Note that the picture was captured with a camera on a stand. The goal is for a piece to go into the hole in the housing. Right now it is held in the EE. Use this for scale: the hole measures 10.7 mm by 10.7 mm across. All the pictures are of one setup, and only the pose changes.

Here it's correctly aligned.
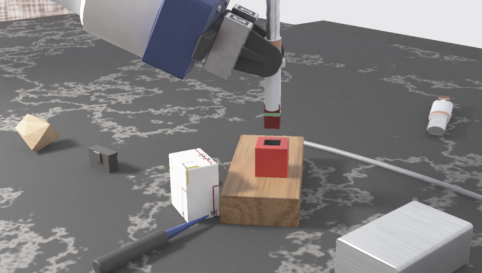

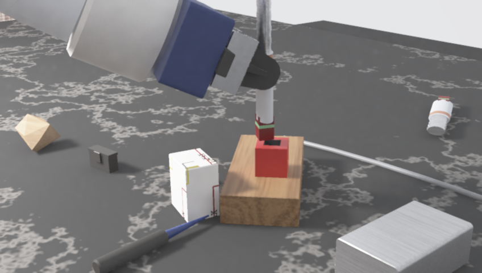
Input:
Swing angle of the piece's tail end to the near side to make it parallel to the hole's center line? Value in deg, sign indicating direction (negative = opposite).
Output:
-2

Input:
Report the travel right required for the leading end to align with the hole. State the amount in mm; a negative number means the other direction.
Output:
5.0
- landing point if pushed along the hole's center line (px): (264, 142)
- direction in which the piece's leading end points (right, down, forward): [0.02, 0.92, 0.39]
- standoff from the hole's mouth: 3.5 mm

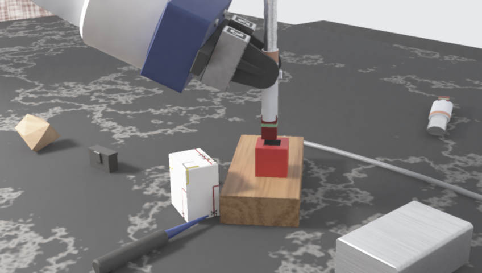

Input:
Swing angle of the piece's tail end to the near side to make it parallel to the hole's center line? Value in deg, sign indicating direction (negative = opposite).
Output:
3

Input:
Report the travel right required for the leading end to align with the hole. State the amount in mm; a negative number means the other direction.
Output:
1.9
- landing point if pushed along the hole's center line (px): (269, 142)
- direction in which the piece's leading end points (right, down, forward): [0.01, 0.95, 0.30]
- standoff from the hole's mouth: 3.5 mm

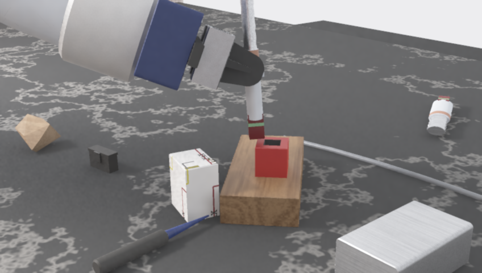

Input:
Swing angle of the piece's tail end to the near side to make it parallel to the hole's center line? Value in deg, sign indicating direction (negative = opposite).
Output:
7

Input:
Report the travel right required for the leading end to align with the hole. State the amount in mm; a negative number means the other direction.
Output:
10.4
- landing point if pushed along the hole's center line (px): (256, 141)
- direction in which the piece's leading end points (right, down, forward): [0.08, 0.97, 0.22]
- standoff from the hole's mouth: 3.0 mm

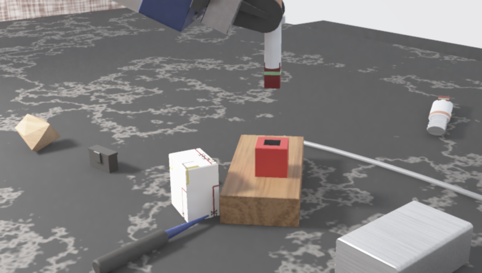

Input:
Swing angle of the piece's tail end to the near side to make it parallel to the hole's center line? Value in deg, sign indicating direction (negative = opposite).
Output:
3

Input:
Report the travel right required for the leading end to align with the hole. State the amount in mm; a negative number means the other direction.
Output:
0.1
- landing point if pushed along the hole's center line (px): (272, 143)
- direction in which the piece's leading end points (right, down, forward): [0.01, 0.95, 0.30]
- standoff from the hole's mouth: 38.7 mm
